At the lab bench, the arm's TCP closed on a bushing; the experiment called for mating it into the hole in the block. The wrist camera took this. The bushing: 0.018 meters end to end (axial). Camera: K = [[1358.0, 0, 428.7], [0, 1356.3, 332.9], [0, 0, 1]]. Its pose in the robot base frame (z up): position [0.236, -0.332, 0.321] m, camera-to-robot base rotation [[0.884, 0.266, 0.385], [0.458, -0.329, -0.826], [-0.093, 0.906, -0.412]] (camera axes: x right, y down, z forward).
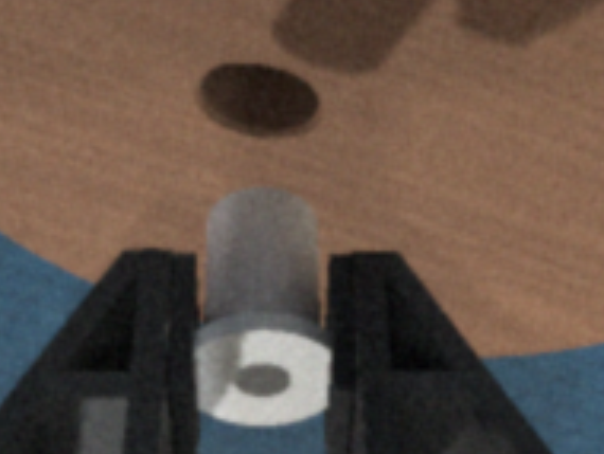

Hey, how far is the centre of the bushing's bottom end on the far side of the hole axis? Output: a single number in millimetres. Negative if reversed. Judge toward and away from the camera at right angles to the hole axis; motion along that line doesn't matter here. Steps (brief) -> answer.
Tip at (262, 225), hole at (259, 102)
Gap along the axis ≈ 11.6 mm
Pushed straight in, it lands at (279, 123)
Its miss has a component of 17.5 px further from the camera
Scale that way ≈ 5.48 px/mm
Offset = 17.5 / 5.48 = 3.2 mm
Final answer: 3.2
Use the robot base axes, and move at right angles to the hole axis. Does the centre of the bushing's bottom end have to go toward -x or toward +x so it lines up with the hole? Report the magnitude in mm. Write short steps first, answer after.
Move to the right ≈ -2.3 mm, along [0.96, 0.28, 0.00]
Move further from the camera ≈ -3.2 mm, along [0.28, -0.96, 0.00]
x: -2.3 × 0.96 + -3.2 × 0.28 = -3.1 mm
Final answer: 3.1 mm -x
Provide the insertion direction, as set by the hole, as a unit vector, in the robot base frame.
[0.00, 0.00, -1.00]
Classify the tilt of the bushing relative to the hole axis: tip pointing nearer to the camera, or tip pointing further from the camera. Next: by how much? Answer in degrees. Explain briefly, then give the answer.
If it were straight, the bushing would be seen about 62° from end-on
It's seen about 48° from end-on
Its tail end leans 62 - 48 = 14° nearer to the camera, so its tip points further from the camera
Final answer: 14° further
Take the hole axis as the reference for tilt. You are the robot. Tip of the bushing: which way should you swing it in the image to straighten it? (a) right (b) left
a
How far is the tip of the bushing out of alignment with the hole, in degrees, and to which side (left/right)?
7 degrees, left
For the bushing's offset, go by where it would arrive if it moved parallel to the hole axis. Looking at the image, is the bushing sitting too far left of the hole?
No
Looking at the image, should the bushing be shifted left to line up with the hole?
Yes
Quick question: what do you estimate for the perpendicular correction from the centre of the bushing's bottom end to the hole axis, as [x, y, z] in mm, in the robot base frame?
[-3.1, 2.4, 0.0]
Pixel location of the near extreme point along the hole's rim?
(264, 68)
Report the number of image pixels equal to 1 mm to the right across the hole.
10.4
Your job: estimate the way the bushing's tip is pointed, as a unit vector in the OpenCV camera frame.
[-0.07, -0.79, 0.61]
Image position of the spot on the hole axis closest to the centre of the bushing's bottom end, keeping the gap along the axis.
(241, 205)
